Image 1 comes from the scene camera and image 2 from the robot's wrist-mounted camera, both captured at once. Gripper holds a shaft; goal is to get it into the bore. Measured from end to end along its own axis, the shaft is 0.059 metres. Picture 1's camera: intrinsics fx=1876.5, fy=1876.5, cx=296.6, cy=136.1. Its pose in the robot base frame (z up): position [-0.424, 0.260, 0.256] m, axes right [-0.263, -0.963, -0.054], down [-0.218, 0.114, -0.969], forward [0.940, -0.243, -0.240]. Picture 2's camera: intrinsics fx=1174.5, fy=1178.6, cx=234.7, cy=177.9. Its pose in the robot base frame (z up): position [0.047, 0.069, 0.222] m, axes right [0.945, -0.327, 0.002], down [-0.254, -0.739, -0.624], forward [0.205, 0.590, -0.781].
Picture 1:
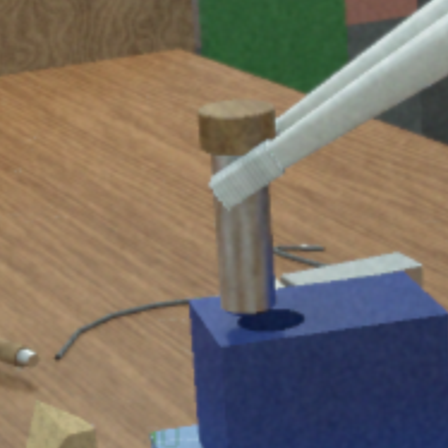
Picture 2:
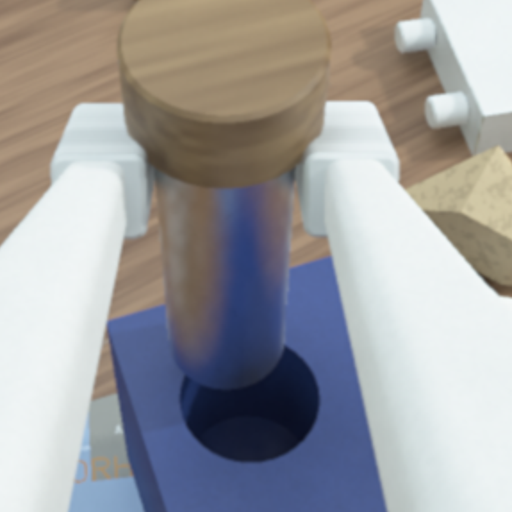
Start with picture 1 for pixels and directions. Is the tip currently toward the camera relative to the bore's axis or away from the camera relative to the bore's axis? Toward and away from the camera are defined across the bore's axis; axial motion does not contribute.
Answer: Toward
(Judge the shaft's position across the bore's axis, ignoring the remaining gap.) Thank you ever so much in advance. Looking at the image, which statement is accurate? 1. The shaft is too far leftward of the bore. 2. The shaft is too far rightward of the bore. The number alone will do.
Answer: 1
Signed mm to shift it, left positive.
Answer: -6 mm
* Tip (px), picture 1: (248, 308)
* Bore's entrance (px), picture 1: (271, 320)
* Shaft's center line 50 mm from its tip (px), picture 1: (237, 139)
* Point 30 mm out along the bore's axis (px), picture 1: (265, 220)
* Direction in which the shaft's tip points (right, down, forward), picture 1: [0.05, 0.97, 0.24]
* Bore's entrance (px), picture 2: (249, 397)
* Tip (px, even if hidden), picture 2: (226, 342)
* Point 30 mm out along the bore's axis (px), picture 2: (252, 276)
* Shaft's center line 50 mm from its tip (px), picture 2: (224, 99)
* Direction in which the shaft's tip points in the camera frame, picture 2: [0.00, 0.62, 0.78]
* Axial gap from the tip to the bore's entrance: 5 mm
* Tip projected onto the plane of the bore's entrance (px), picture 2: (226, 360)
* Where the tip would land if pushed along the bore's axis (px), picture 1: (249, 324)
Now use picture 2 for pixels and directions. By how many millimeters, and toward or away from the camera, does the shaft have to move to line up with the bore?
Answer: 6 mm toward the camera.
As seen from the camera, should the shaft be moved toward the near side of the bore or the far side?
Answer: near
